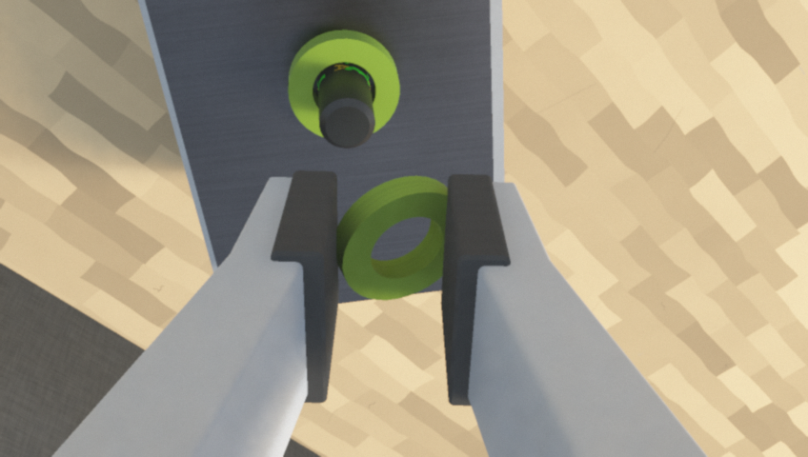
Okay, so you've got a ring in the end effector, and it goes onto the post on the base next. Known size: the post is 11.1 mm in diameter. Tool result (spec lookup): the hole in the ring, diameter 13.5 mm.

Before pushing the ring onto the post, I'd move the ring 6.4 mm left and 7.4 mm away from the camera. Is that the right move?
No. That move goes the wrong way. Tilt the ring's tail end 18° left and 8° toward the camera, pivoting on its leading end. Move the ring 6.4 mm left and 7.4 mm toward the camera. Then slide it straight on.
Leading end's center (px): (395, 230)
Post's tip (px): (347, 126)
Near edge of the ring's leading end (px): (393, 178)
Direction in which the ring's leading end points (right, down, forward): [-0.40, -0.61, 0.68]
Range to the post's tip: 16.2 cm
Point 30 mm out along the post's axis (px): (355, 211)
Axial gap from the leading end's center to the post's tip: 26.5 mm
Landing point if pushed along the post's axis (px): (383, 155)
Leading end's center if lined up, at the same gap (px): (354, 200)
